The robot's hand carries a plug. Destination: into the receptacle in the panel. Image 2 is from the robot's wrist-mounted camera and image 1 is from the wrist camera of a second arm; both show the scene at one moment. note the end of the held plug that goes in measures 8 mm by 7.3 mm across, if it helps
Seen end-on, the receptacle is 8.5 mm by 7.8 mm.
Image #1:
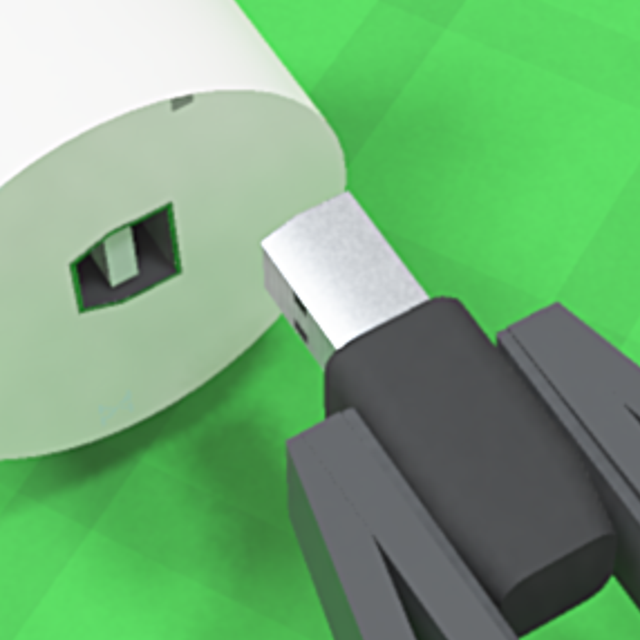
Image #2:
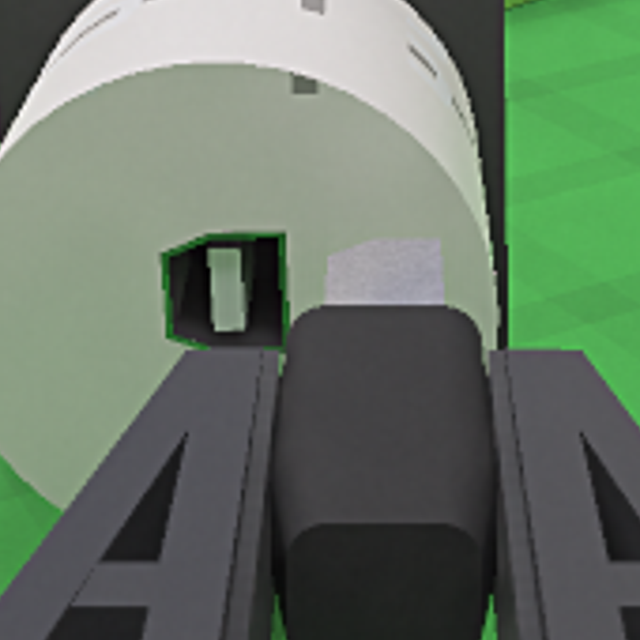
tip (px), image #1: (304, 242)
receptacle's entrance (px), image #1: (125, 263)
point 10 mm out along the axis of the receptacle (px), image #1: (190, 358)
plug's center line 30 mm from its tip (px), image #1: (527, 546)
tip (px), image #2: (384, 293)
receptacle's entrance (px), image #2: (225, 294)
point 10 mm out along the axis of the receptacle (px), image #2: (213, 361)
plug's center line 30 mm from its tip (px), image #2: (384, 556)
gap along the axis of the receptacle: 0.008 m
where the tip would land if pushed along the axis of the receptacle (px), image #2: (384, 245)
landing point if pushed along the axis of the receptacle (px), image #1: (253, 172)
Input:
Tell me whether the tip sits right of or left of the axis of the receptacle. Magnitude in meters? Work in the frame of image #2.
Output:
right, 0.011 m
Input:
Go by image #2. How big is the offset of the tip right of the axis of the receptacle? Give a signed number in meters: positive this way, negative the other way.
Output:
0.011
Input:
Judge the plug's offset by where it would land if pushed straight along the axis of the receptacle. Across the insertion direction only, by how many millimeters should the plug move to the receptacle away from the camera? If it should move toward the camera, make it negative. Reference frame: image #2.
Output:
+5 mm
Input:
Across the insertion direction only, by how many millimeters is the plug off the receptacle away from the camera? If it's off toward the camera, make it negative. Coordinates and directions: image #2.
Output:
-5 mm
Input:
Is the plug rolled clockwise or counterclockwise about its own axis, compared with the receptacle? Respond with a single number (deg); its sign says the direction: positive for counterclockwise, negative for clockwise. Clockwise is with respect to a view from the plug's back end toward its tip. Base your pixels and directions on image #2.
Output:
-1.9
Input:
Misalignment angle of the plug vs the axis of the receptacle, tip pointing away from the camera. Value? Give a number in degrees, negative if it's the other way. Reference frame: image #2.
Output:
0.0
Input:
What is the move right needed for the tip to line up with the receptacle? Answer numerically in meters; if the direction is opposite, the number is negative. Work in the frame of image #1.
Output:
-0.012
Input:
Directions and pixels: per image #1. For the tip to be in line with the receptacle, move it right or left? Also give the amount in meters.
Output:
left, 0.012 m
